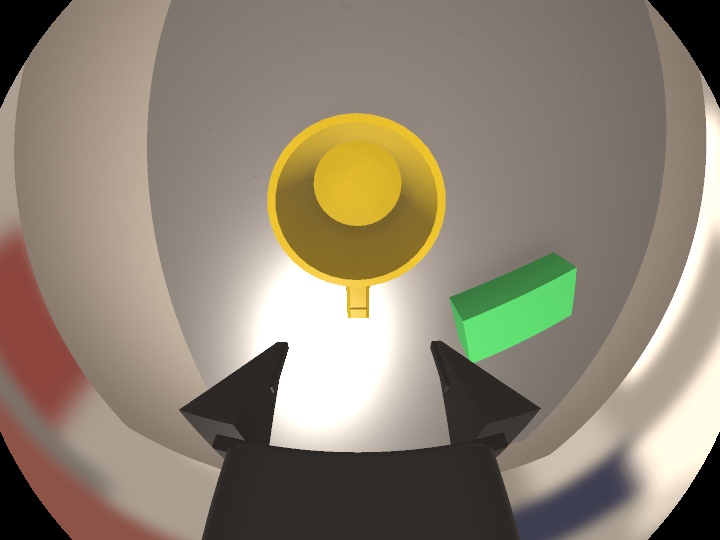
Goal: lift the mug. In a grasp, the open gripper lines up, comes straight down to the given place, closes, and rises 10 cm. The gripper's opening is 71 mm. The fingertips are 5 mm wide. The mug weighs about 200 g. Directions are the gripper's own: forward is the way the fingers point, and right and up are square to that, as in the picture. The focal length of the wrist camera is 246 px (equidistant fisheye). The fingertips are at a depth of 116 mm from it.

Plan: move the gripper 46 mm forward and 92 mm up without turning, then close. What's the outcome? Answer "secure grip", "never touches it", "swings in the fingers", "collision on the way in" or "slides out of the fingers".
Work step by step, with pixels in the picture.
Open fingertips: (292, 147) and (424, 147)
Their height above the table: 52 mm
Way in: clear.
The fingers overlap it by 40 mm from their tips.
Width at the pads: 61 mm
Once gripped, the pads press on it about 20° from head-on.
Weight: about 200 g
Center of mass: (357, 200), 33 mm horizontally from the middle of where it's gripped
The pads can hold that.
Answer: secure grip
